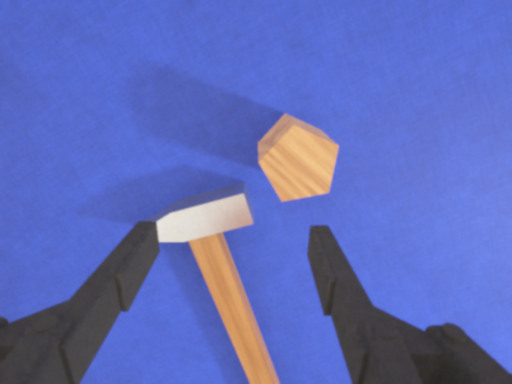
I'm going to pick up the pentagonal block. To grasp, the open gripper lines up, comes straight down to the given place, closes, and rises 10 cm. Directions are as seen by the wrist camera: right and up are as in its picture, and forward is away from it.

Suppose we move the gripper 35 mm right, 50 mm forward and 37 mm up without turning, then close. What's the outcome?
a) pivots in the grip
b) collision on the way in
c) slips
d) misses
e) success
e
